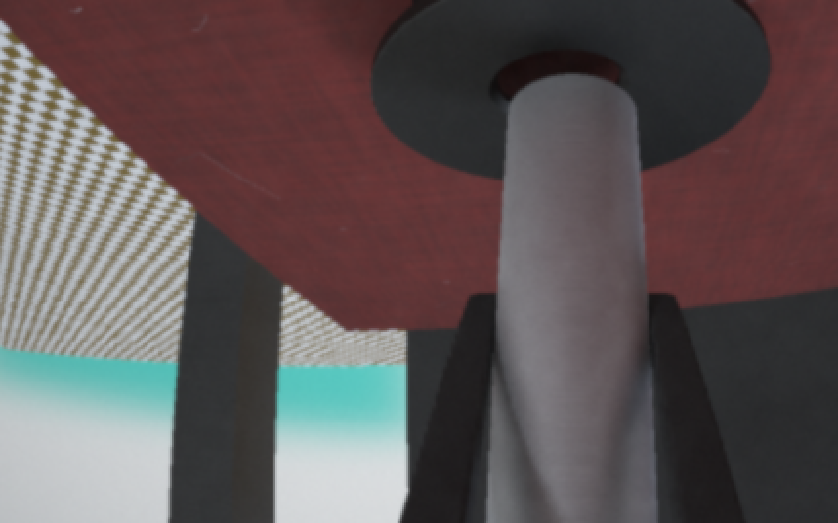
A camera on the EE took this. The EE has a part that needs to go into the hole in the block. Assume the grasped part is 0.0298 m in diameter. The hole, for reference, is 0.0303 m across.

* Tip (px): (572, 116)
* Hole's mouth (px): (559, 89)
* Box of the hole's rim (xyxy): [497, 54, 621, 120]
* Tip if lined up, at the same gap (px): (562, 125)
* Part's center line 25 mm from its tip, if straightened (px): (580, 215)
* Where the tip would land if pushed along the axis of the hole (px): (569, 80)

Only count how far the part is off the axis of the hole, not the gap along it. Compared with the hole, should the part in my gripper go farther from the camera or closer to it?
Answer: It should go farther from the camera.

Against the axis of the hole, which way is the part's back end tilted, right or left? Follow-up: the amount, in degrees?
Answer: Left, 4°

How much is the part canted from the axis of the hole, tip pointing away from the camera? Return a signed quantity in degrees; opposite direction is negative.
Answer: 9

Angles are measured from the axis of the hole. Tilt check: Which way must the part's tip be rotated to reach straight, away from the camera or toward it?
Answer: The tip must be rotated 9° toward the camera.

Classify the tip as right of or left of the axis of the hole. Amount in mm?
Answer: Right, 3 mm

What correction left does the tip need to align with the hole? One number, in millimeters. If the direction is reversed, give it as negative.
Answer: 3
